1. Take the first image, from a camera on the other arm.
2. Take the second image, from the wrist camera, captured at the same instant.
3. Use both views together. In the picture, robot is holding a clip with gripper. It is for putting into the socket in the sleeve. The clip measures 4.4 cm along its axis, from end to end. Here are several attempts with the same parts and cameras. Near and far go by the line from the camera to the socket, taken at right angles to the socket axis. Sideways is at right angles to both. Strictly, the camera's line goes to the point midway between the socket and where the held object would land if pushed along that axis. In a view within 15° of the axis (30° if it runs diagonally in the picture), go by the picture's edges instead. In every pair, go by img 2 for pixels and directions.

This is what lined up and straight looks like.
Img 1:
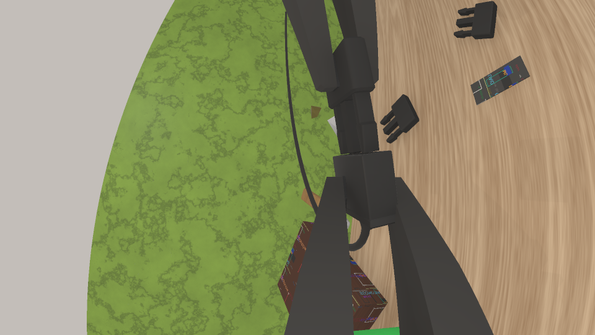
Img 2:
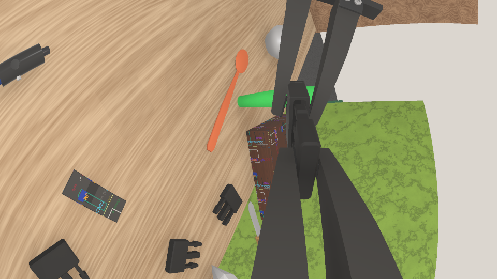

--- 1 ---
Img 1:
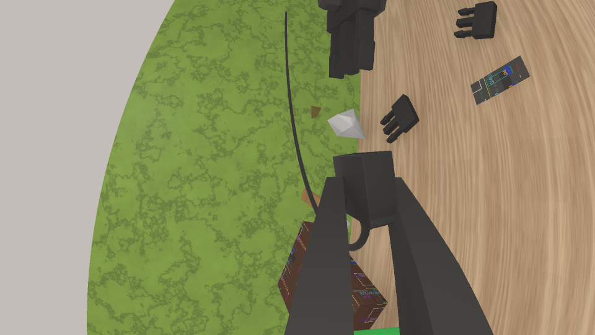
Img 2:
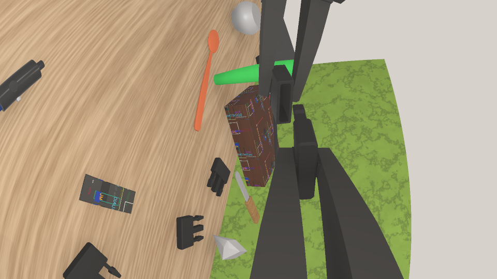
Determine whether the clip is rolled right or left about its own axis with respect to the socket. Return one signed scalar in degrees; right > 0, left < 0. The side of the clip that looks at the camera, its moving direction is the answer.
-5

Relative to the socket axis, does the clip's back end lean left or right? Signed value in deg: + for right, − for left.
-7

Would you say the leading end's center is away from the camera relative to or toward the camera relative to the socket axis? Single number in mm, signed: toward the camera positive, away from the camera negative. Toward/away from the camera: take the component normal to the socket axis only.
5.7

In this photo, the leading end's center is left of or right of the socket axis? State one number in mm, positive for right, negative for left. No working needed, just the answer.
2.9
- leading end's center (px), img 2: (298, 126)
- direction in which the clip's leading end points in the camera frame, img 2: [0.08, -0.58, 0.81]
